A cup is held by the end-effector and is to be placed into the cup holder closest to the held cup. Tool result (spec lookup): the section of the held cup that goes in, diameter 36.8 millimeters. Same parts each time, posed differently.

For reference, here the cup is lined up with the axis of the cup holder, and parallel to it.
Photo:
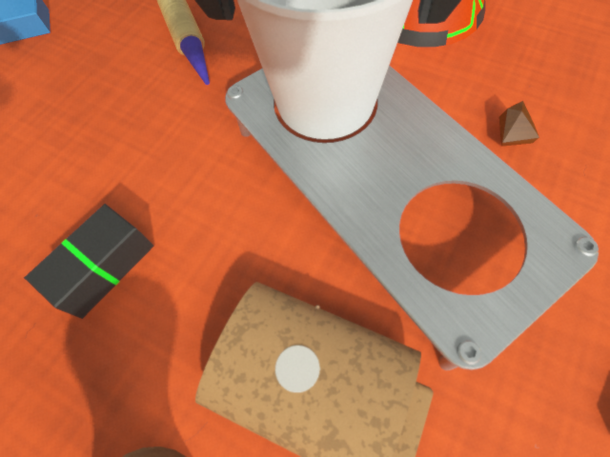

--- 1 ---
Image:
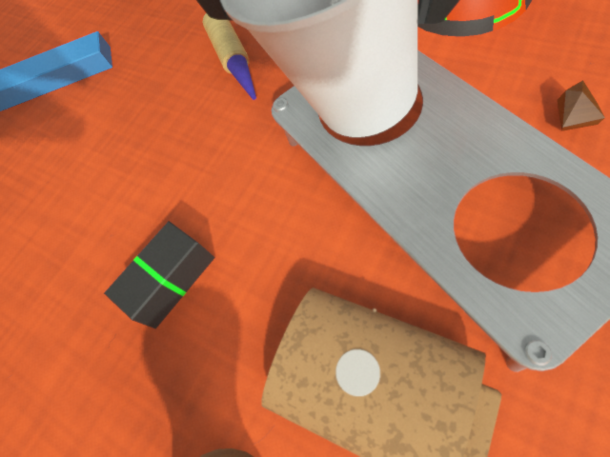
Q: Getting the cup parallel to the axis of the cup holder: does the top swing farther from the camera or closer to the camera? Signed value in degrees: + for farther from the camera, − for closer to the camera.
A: -0.4

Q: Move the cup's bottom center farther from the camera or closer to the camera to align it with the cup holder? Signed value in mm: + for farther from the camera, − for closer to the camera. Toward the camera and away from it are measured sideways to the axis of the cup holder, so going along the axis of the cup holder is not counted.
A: -0.3

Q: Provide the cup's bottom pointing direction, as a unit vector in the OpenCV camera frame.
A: [0.36, 0.41, 0.84]

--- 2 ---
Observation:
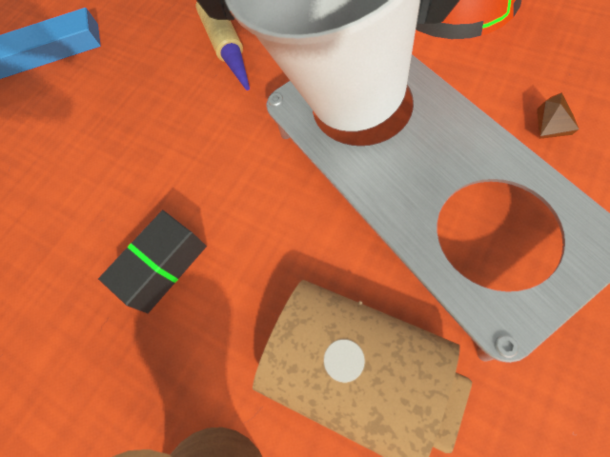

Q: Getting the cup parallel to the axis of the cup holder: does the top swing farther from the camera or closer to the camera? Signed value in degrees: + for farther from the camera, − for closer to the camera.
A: +4.6

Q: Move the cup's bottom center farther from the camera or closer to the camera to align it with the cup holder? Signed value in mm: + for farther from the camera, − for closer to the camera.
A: -1.3

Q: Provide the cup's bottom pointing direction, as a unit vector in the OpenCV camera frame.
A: [0.26, 0.31, 0.92]

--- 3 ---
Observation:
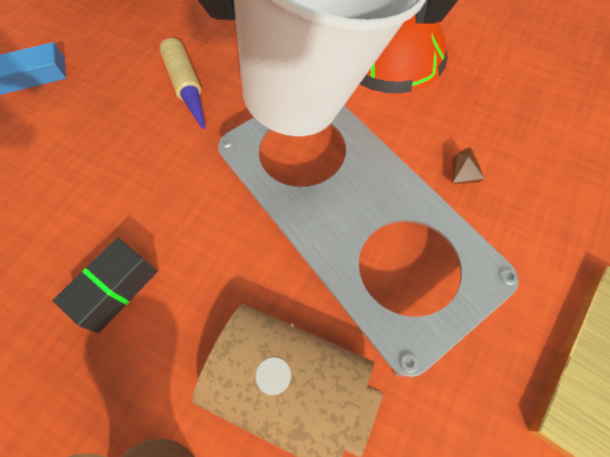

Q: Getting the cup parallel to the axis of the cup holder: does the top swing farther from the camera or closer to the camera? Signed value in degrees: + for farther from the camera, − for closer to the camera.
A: +3.1

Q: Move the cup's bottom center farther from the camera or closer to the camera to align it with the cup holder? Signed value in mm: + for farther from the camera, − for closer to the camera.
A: -0.7

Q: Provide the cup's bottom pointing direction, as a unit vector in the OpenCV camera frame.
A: [-0.24, 0.40, 0.89]

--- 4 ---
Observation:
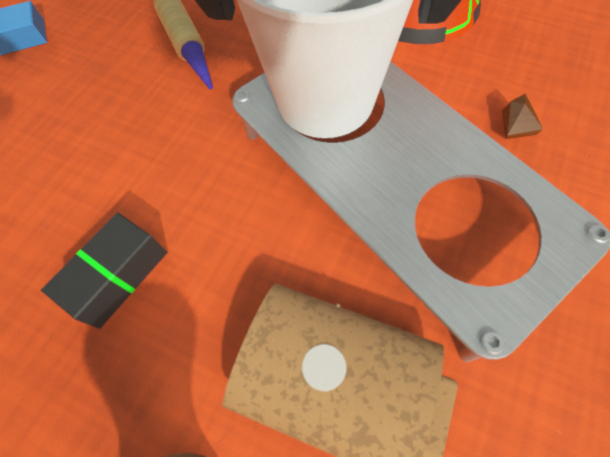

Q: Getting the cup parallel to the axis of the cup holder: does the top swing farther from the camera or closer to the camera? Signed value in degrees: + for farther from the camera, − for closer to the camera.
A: +1.1

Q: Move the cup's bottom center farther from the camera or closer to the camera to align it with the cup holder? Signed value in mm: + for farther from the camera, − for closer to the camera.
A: +0.1

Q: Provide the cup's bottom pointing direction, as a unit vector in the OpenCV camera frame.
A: [0.03, 0.42, 0.91]

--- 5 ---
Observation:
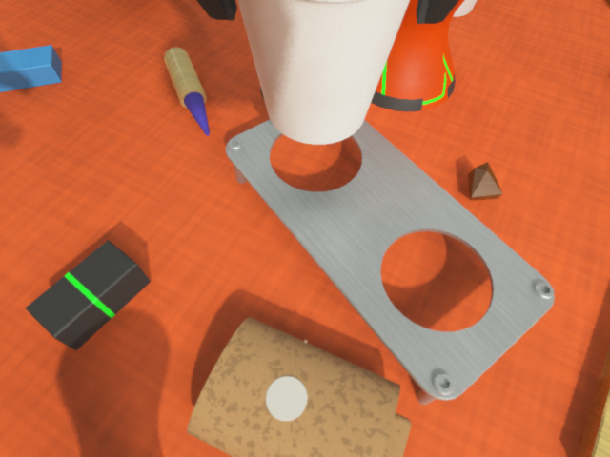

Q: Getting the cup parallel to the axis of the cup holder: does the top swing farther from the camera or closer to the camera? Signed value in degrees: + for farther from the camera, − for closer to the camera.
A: 0.0

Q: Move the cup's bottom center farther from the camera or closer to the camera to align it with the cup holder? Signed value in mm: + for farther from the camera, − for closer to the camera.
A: -0.5

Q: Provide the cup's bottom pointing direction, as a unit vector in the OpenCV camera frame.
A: [-0.03, 0.54, 0.84]

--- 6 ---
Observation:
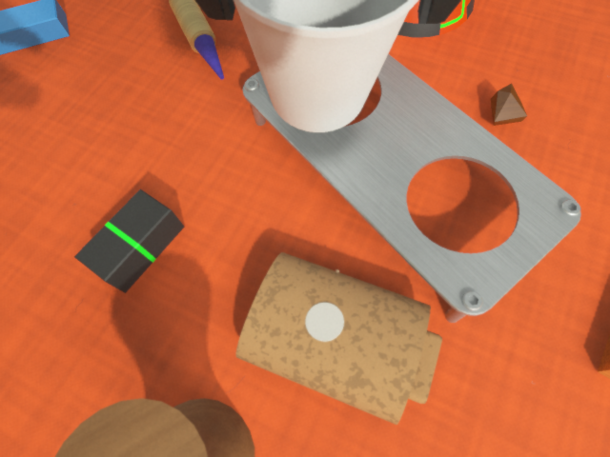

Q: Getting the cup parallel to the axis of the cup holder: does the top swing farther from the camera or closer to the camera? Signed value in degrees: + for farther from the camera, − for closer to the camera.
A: +5.6

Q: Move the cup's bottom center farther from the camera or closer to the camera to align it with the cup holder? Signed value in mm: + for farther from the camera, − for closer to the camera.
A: +11.5

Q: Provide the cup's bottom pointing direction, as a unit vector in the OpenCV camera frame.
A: [-0.02, 0.33, 0.94]

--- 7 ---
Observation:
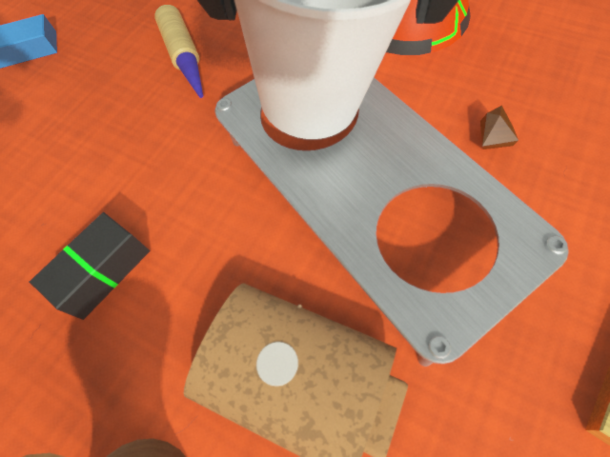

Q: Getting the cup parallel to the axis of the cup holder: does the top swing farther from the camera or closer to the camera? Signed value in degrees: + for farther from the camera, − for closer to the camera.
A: +1.1

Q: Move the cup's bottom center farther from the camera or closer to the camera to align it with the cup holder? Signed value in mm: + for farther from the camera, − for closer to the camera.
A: +2.4

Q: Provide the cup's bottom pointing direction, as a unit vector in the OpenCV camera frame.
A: [-0.08, 0.44, 0.89]
